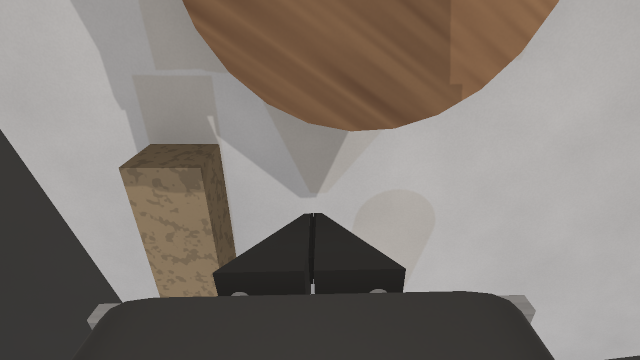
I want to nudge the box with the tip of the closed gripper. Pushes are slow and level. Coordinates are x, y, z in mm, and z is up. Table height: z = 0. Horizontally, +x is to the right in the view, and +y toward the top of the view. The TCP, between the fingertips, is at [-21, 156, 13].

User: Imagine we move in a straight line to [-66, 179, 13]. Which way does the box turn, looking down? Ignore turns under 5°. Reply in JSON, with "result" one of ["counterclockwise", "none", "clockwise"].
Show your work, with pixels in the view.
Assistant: The push goes from [313, 225] to [191, 174].
In the view, it goes mostly left.
The center of mass is at [189, 224].
The push's line passes above the center of mass.
Pushing left, above the center of mass, turns it counterclockwise.
Answer: {"result": "counterclockwise"}
